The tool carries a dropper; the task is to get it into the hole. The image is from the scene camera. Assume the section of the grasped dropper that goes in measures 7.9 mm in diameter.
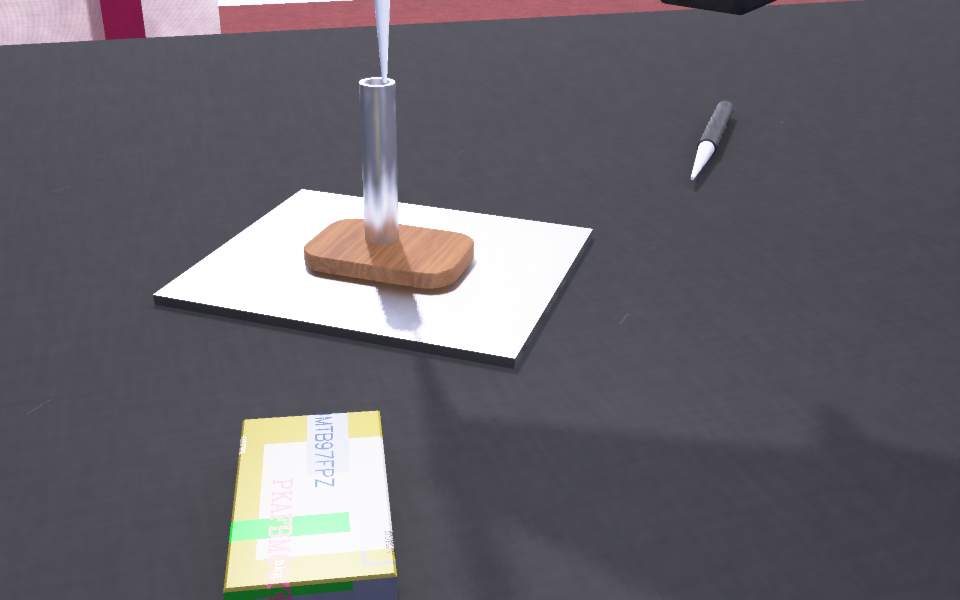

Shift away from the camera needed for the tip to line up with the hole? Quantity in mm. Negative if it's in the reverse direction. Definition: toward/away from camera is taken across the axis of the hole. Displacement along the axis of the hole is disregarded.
1.1
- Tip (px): (384, 82)
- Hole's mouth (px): (377, 82)
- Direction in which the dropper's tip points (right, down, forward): [-0.01, 0.89, 0.46]
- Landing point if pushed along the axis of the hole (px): (384, 82)
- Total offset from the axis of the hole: 2.8 mm
